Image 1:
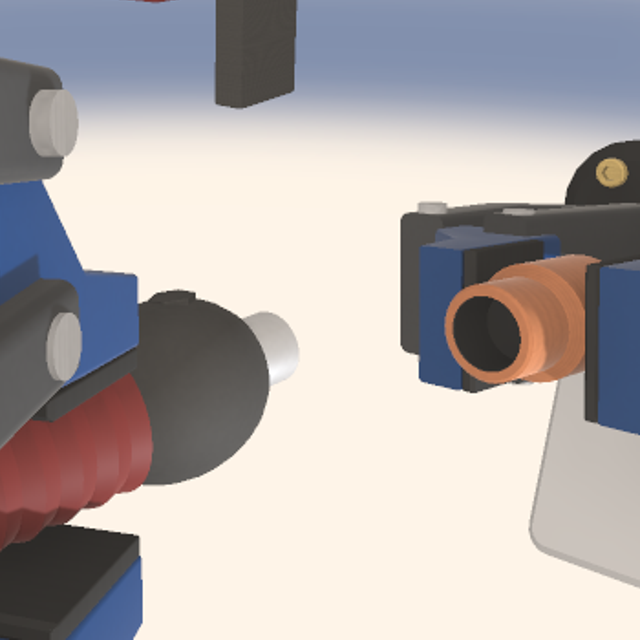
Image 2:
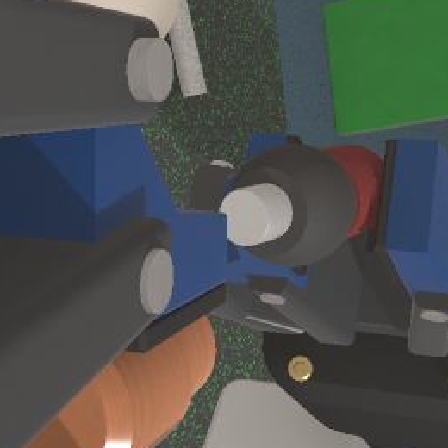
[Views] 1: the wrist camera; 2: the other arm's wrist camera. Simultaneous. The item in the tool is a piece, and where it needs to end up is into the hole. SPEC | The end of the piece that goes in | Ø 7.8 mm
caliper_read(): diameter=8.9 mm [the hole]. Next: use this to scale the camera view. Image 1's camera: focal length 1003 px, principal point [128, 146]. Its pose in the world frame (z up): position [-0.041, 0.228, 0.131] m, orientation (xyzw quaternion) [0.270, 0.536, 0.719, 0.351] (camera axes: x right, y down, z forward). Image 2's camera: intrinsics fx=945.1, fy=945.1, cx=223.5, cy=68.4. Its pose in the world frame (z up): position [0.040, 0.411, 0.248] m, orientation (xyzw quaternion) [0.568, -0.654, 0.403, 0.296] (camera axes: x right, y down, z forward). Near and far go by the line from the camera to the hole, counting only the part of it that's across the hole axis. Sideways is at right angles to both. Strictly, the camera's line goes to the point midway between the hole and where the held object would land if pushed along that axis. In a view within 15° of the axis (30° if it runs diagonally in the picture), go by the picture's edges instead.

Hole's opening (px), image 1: [485, 333]
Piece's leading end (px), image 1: [273, 344]
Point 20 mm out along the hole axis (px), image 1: [380, 360]
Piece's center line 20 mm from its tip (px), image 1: [135, 401]
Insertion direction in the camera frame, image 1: [0.79, -0.03, 0.62]
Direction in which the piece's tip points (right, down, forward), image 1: [0.77, -0.16, 0.62]
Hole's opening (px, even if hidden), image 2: [165, 342]
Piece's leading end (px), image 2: [243, 217]
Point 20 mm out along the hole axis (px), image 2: [232, 300]
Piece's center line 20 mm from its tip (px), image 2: [304, 201]
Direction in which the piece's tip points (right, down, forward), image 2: [-0.48, -0.01, -0.88]
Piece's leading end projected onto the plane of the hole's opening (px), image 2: [158, 253]
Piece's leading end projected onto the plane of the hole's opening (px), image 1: [418, 314]
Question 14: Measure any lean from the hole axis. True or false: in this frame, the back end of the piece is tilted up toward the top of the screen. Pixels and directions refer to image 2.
False
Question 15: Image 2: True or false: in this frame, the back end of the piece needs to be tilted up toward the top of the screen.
True
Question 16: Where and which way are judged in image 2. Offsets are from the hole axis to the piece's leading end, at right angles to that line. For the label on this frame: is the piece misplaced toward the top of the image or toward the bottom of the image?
Top
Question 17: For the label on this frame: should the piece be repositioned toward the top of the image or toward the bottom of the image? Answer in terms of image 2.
Bottom
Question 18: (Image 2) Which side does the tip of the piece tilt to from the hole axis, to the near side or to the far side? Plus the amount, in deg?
6° to the far side
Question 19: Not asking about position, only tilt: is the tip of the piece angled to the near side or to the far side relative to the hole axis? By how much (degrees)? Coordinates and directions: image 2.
6° to the far side
